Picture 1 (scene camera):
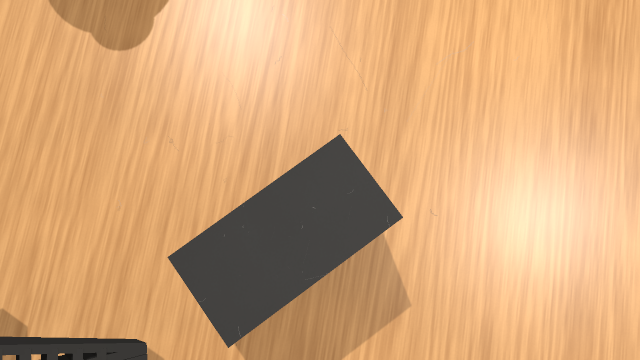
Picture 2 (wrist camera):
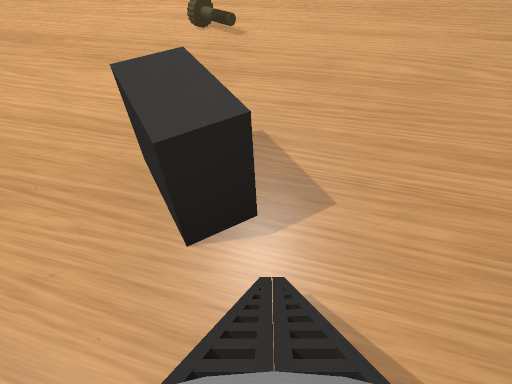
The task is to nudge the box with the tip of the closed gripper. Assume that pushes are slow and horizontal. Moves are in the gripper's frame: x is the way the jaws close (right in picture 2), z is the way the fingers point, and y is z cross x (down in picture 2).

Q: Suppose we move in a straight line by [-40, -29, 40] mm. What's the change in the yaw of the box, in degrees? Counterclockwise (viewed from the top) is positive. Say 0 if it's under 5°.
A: -13

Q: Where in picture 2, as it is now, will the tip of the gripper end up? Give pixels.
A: [185, 202]
